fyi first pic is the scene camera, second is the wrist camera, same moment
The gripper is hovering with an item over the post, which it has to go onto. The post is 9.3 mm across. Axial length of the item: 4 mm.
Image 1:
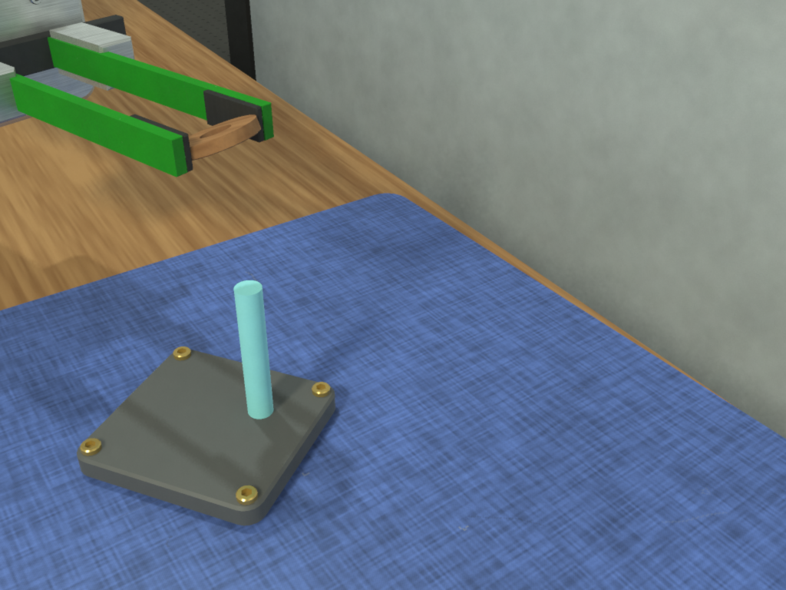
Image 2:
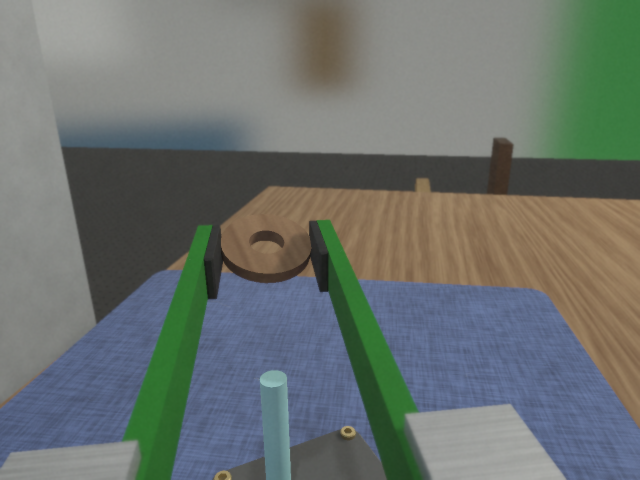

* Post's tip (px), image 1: (248, 287)
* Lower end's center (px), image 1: (220, 144)
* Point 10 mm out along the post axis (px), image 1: (245, 261)
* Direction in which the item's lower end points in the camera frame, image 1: [0.32, 0.86, 0.39]
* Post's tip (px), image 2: (273, 378)
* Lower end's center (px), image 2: (266, 252)
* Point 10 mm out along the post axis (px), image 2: (272, 353)
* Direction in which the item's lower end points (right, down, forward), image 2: [-0.13, 0.76, 0.64]
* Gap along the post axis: 49.1 mm
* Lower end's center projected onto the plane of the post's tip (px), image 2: (273, 389)
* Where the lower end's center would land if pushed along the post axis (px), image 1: (236, 281)

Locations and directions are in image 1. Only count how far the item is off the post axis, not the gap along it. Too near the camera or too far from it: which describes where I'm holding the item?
Too far from it.

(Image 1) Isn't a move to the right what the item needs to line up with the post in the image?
Yes

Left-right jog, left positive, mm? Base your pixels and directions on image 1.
-3.6 mm

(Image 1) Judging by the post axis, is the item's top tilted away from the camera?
Yes

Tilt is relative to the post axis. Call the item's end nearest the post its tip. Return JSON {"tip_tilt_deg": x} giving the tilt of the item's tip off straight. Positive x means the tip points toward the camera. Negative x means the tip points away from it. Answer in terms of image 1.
{"tip_tilt_deg": 13}

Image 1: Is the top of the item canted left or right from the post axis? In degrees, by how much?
Left, 17 deg
